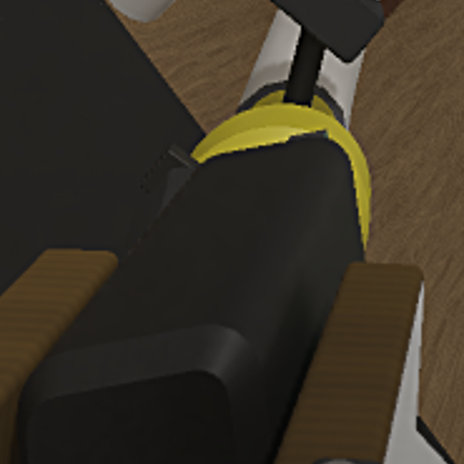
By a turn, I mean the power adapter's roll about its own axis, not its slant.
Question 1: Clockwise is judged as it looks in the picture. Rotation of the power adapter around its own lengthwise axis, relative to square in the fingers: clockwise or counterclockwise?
Counterclockwise
